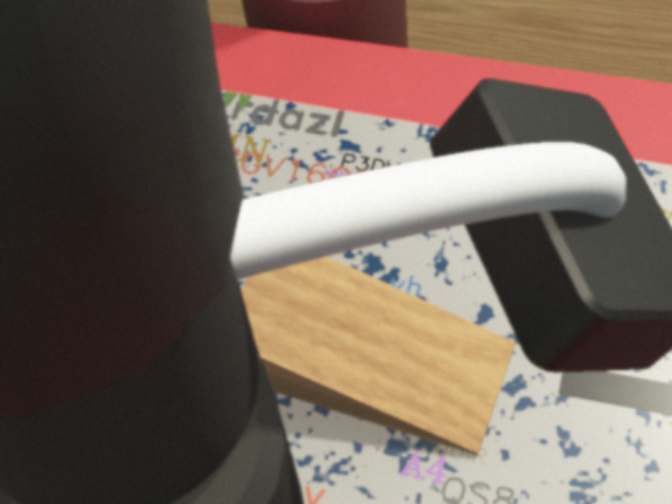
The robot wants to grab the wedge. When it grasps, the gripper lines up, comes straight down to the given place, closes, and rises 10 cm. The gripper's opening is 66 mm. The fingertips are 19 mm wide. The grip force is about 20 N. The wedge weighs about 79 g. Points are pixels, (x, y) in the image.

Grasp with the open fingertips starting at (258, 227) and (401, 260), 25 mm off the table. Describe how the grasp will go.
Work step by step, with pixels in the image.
Way in: clear.
The fingers overlap it by 15 mm from their tips.
They only catch its edge, so the first finger pushes it aside.
Answer: A finger catches its edge, and pushes it aside.
